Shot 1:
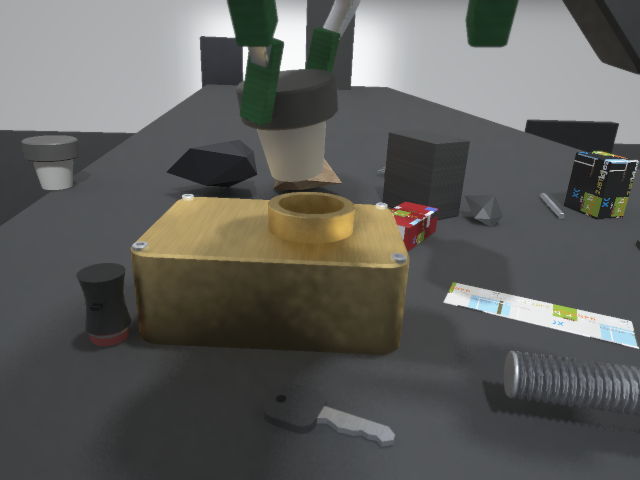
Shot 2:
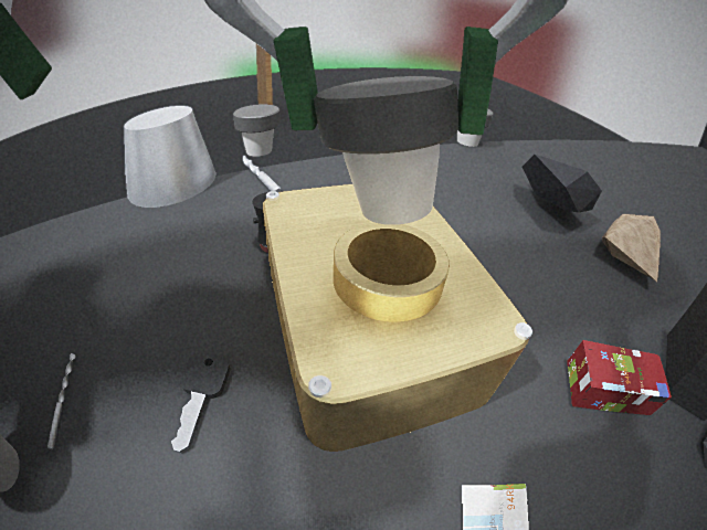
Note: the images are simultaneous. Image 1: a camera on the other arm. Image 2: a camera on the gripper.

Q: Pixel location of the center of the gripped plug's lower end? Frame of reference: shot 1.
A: (297, 171)
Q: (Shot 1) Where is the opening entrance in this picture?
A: (311, 203)
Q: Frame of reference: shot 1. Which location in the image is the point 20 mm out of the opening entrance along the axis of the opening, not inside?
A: (313, 160)
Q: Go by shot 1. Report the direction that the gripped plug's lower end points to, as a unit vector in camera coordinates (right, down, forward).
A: [0.10, 0.86, 0.51]
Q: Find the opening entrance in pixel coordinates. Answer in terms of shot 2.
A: (392, 254)
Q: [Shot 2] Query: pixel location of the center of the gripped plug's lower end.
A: (397, 206)
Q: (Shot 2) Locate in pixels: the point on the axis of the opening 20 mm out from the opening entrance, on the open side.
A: (399, 203)
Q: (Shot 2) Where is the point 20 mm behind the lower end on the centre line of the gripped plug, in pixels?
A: (391, 149)
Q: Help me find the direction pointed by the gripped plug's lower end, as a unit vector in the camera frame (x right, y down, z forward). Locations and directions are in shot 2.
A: [0.14, 0.80, 0.58]
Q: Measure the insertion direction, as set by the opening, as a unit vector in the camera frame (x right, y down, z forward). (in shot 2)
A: [-0.05, 0.76, 0.65]
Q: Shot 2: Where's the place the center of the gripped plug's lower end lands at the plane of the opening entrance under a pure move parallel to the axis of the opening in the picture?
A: (392, 241)
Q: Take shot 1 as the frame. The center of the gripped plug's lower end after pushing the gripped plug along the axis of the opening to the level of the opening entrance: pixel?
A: (296, 201)
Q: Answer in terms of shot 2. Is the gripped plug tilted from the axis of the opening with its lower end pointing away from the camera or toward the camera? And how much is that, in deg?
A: 2.8° toward
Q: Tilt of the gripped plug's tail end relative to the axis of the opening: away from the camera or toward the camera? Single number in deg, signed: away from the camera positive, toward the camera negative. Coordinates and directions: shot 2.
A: 2.8
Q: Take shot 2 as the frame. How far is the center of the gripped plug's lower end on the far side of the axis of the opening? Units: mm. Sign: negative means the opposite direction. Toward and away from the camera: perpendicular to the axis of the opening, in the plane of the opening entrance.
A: 7.4
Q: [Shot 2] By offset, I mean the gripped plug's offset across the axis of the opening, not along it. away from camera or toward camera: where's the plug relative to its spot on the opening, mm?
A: away from camera, 7.4 mm
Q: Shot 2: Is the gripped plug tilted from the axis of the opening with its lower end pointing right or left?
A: Right
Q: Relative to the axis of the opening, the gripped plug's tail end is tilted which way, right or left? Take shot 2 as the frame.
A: Left
